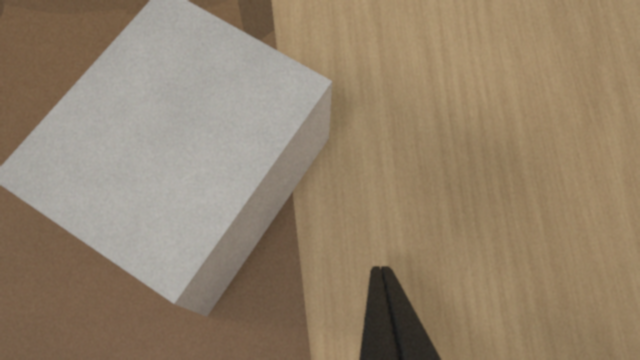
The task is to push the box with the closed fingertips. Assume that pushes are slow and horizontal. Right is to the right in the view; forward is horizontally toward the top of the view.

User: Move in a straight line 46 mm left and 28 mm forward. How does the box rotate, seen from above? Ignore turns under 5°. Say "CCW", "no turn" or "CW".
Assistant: no turn
